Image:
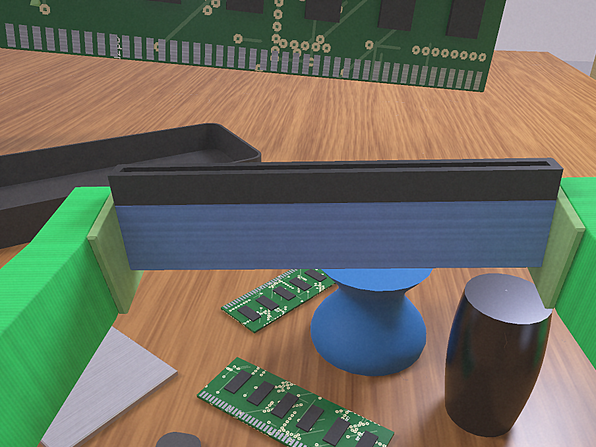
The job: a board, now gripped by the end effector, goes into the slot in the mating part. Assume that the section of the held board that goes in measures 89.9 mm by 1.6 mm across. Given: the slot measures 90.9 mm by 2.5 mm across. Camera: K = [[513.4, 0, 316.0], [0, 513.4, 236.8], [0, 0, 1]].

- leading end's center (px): (267, 72)
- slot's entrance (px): (331, 166)
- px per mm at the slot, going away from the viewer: 1.8
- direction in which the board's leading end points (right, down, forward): [-0.11, 0.90, 0.41]
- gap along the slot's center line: 21 mm
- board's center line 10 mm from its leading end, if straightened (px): (263, 14)
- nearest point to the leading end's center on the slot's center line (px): (330, 67)
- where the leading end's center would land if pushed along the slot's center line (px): (275, 173)
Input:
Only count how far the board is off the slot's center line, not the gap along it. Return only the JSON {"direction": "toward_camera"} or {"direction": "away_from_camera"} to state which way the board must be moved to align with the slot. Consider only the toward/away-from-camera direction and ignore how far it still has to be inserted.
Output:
{"direction": "away_from_camera"}
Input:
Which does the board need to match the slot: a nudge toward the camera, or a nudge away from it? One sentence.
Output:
It needs a nudge away from the camera.
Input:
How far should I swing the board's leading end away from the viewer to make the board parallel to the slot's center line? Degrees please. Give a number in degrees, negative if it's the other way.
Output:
5
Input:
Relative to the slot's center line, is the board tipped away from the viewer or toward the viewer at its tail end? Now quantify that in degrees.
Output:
away, 5 degrees
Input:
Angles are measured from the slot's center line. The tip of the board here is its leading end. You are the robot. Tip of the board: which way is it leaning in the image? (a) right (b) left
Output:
b
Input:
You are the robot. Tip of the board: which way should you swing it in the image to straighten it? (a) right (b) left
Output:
a
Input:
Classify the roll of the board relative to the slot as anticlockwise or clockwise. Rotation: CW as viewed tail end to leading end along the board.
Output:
anticlockwise
